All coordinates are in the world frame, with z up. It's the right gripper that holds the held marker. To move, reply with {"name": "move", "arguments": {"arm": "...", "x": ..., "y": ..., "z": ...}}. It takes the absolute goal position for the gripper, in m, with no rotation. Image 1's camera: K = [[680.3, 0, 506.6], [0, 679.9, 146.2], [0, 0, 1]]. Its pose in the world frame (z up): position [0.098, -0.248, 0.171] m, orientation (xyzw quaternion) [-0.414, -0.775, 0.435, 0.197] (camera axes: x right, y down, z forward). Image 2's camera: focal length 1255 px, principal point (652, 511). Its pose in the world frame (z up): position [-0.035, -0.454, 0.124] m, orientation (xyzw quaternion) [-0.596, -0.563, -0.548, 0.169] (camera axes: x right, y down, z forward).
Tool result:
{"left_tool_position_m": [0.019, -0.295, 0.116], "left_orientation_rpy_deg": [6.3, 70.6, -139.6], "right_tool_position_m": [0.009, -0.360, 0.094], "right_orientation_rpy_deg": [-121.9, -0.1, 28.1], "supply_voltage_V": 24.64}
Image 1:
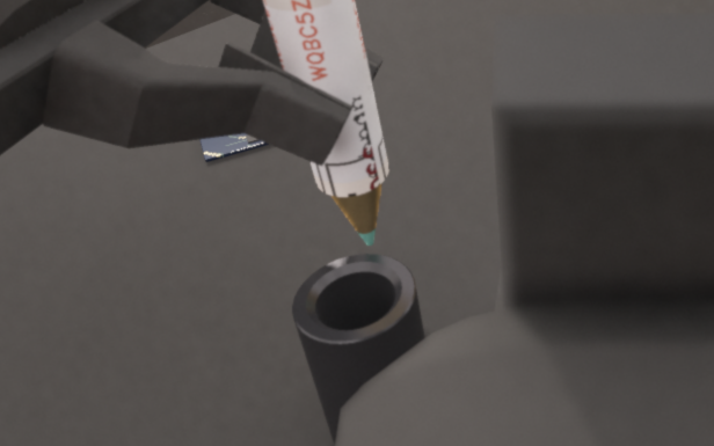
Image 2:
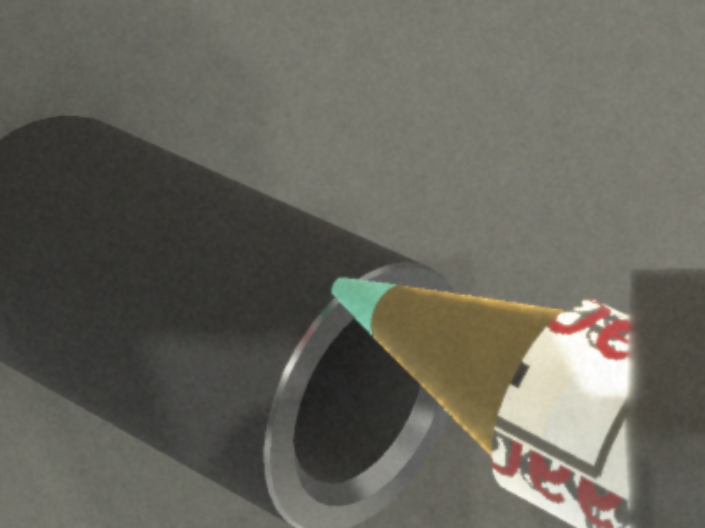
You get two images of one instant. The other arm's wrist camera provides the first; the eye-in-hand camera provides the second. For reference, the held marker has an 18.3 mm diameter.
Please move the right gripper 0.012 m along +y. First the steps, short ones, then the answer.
Now at [0.009, -0.360, 0.094]
Move by [0.000, 0.012, 0.000]
x: 0.009 + 0.000 = 0.009
y: -0.360 + 0.012 = -0.348
z: 0.094 + 0.000 = 0.094
So: {"name": "move", "arguments": {"arm": "right", "x": 0.009, "y": -0.348, "z": 0.094}}
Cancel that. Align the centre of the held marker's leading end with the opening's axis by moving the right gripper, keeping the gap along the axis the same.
{"name": "move", "arguments": {"arm": "right", "x": 0.024, "y": -0.350, "z": 0.094}}
